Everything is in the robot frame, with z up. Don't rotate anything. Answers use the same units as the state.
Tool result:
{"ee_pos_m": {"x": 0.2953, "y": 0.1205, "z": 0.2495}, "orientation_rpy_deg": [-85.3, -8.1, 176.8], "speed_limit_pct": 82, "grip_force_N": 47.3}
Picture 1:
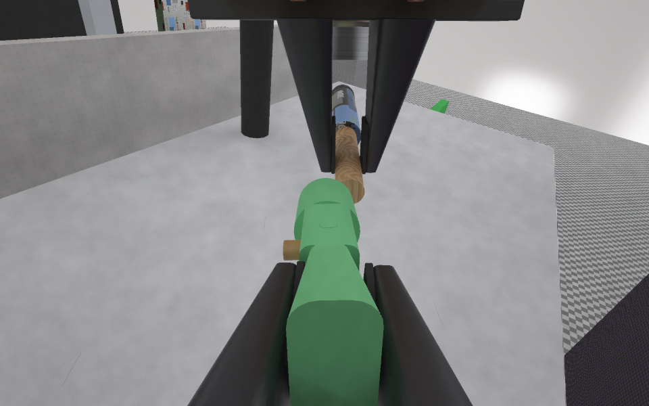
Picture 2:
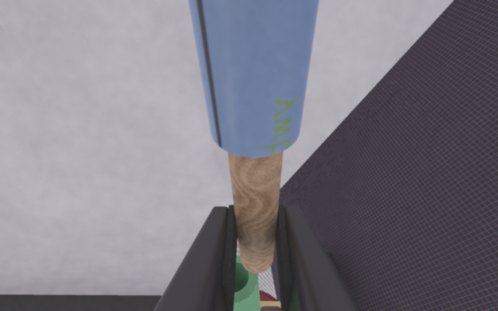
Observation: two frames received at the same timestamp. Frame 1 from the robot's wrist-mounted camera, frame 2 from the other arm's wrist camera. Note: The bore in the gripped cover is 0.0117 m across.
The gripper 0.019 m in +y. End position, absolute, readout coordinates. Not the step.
{"x": 0.2953, "y": 0.1395, "z": 0.2495}
